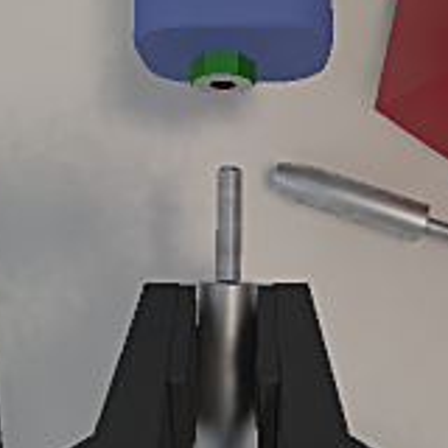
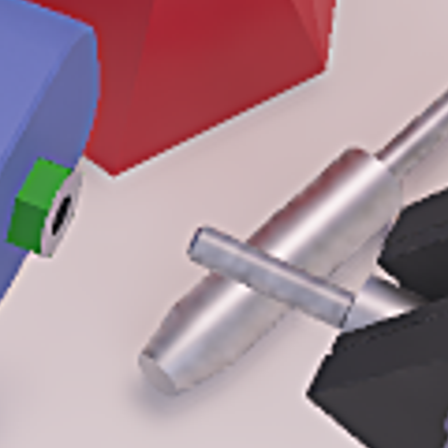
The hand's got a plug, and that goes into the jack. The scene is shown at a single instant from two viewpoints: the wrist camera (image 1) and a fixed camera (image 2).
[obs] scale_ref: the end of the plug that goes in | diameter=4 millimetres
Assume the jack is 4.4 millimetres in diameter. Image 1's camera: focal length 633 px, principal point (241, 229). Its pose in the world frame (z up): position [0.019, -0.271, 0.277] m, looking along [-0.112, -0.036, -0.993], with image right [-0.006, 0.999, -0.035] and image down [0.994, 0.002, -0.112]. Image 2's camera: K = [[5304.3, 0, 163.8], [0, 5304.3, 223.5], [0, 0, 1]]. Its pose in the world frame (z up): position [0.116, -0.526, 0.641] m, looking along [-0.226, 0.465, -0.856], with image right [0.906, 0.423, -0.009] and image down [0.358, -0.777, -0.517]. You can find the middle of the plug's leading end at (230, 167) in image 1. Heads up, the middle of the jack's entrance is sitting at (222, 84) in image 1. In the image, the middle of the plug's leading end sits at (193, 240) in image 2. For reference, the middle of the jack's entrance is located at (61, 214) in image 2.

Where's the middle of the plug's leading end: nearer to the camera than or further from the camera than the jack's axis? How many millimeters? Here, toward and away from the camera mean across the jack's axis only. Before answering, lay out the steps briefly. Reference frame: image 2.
Image 2: leading end at (193, 240), jack at (61, 214)
Image 1: leading end at (230, 167), jack at (222, 84)
Let g be the gap along the axis, d the offset away from image 2's camera, and s the offset downward in image 2
s ≈ -2.5 mm
In image 2 it looks 13.4 mm out along the axis: 0.97 g + 0.24 d = 13.4
In image 1 it looks 1.2 mm across the axis (right is positive): 0.53 d - 0.85 s = 1.2
Solving: g = 14.2 mm, d = -1.7 mm
Answer: nearer, 1.7 mm
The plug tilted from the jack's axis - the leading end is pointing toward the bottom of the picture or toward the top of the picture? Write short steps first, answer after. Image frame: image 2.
Leading end at (193, 240)
10 mm back along its center line: (282, 281)
If it were straight, that would be at (283, 276)
The difference has a component of 5.6 px toward the bottom of the picture
At about 9.9 px/mm, that's 5.6 / 9.9 = 0.6 mm
Its tail end leans asin(0.6 / 10) = 3° that way, so its leading end points toward the top of the picture
Answer: up
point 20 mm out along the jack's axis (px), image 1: (221, 206)
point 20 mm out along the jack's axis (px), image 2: (238, 284)
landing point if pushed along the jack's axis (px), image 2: (66, 190)
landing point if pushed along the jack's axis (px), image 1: (230, 79)
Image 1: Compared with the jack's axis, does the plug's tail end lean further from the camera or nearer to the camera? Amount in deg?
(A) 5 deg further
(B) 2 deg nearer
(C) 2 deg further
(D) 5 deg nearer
A
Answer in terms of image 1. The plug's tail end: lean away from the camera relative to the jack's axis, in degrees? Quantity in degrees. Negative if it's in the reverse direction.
5
